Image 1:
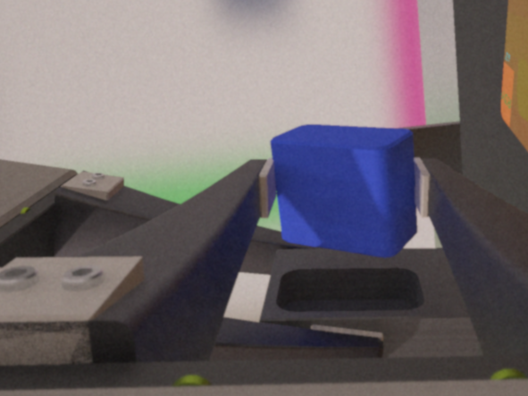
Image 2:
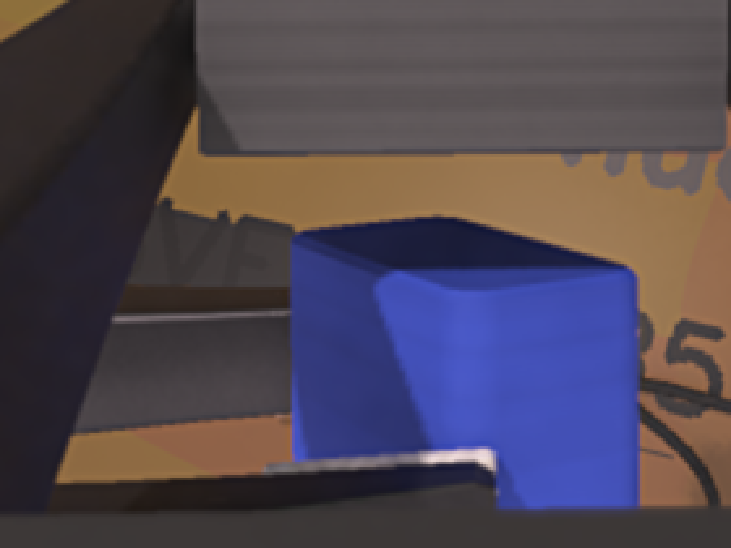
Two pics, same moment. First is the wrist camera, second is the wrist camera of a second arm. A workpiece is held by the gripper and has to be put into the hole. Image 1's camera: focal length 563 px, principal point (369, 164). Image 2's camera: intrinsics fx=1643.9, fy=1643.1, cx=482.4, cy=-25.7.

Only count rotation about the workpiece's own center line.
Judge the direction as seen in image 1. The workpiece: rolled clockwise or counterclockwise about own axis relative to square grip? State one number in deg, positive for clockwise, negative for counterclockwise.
30

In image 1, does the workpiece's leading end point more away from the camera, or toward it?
away

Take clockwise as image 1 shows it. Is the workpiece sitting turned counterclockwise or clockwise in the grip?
clockwise
